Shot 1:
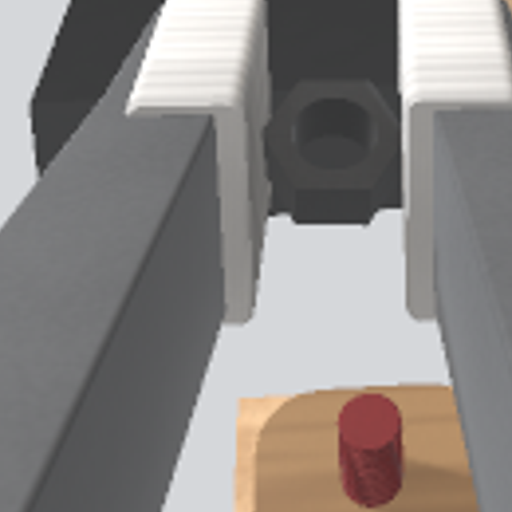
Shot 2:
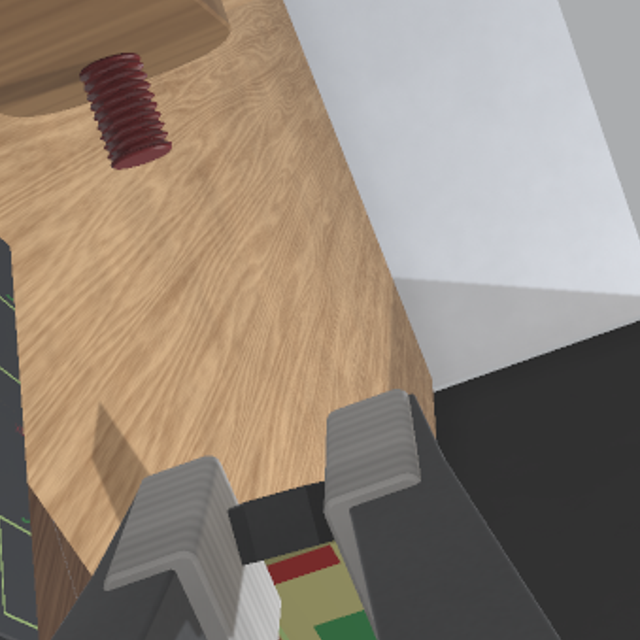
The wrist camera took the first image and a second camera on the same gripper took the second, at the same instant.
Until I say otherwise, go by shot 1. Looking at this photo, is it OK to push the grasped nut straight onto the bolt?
No. Tilt the grasped nut's tail end 3 deg left and 10 deg to the far side, pivoting on its leading end. Move the grasped nut 2.9 mm right. Then push it straight on.
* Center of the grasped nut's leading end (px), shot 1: [332, 171]
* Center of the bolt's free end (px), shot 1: [369, 420]
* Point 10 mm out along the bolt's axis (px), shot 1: [367, 369]
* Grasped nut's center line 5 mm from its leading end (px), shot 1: [333, 143]
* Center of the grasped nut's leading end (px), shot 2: [284, 492]
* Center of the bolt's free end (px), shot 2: [142, 158]
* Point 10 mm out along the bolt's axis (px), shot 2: [169, 236]
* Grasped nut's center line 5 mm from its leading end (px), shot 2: [295, 534]
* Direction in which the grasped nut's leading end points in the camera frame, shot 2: [-0.26, -0.94, 0.21]
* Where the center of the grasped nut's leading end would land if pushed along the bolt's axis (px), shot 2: [164, 150]
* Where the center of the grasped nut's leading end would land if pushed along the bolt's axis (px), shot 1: [346, 421]

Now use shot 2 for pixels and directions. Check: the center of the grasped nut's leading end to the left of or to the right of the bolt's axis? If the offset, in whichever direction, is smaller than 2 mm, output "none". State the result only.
Right

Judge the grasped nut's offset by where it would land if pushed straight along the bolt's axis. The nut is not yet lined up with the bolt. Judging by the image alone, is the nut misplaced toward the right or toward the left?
Toward the right
